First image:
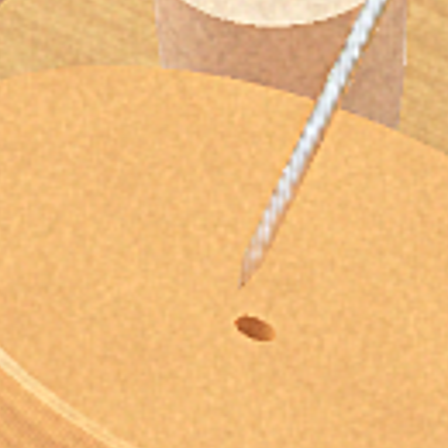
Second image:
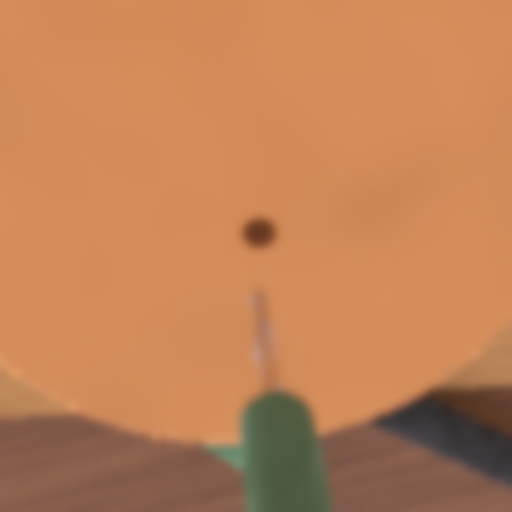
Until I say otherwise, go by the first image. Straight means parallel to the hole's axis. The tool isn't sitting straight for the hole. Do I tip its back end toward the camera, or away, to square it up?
Toward
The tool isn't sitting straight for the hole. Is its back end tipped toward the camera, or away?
Away
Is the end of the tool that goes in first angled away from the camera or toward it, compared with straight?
toward
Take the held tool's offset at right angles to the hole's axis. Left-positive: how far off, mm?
2.8 mm
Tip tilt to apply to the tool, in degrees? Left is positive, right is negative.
-4°
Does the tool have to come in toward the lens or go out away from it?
out
